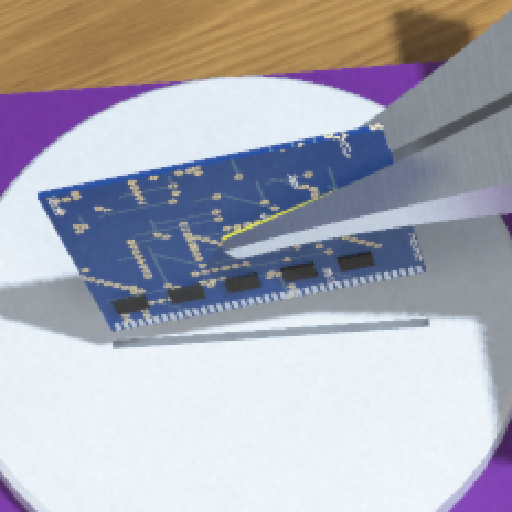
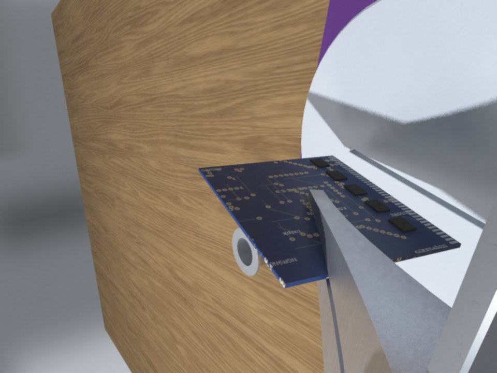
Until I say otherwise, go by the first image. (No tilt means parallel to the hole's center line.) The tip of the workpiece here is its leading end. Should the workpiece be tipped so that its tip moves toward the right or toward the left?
Its tip should move toward the left.
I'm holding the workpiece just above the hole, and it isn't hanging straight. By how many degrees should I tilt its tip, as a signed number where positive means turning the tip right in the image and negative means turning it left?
-9°
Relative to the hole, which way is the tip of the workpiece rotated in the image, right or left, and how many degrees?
Right, 9 degrees
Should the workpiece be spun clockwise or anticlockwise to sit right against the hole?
clockwise
